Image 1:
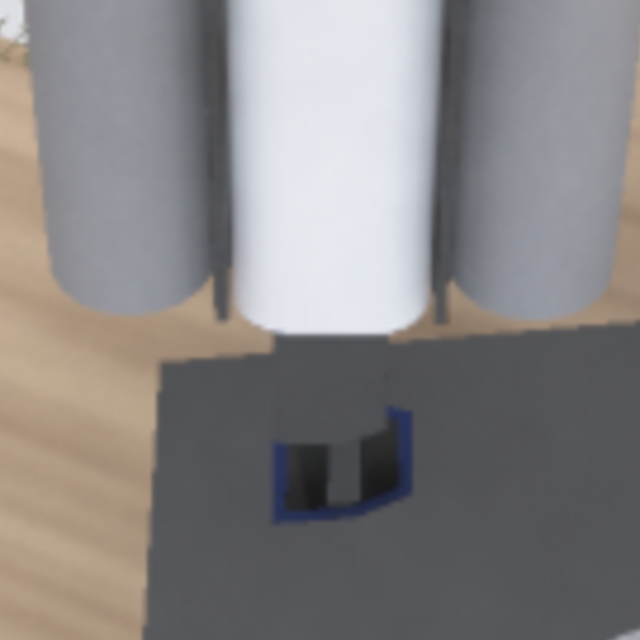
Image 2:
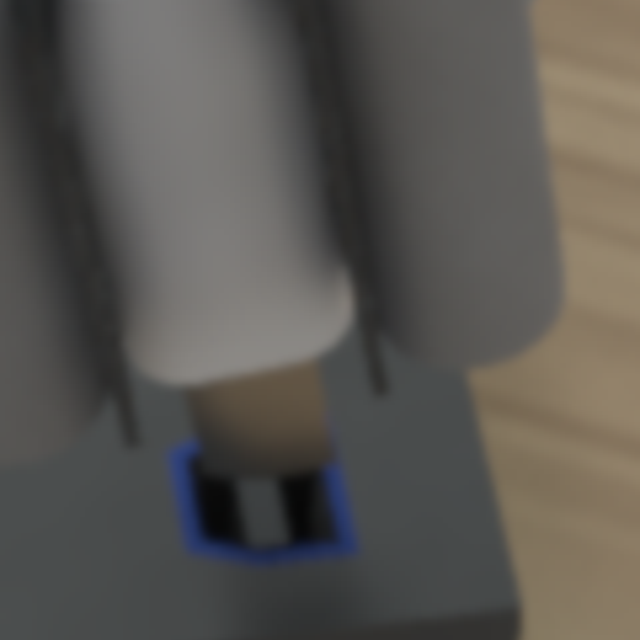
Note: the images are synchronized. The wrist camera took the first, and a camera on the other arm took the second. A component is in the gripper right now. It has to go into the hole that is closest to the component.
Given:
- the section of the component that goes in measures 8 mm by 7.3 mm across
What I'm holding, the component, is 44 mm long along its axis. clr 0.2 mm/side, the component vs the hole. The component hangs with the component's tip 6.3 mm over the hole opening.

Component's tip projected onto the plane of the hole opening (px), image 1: (342, 458)
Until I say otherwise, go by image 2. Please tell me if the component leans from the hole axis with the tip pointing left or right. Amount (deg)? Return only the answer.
8° right
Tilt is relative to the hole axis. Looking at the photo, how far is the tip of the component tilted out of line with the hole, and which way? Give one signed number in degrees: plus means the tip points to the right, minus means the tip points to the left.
8°
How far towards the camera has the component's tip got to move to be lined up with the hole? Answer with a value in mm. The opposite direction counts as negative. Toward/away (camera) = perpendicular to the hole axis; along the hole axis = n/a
0.0
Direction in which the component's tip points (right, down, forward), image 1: [-0.02, 0.65, 0.76]
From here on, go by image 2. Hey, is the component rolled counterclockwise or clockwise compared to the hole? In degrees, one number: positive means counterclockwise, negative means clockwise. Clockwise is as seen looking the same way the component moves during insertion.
0
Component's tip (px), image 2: (261, 422)
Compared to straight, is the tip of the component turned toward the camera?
No
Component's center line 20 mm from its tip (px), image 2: (212, 204)
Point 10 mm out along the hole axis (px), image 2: (262, 381)
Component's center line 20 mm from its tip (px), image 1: (332, 178)
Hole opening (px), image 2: (260, 491)
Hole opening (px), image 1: (342, 458)
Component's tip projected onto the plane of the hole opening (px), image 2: (260, 491)
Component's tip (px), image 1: (330, 399)
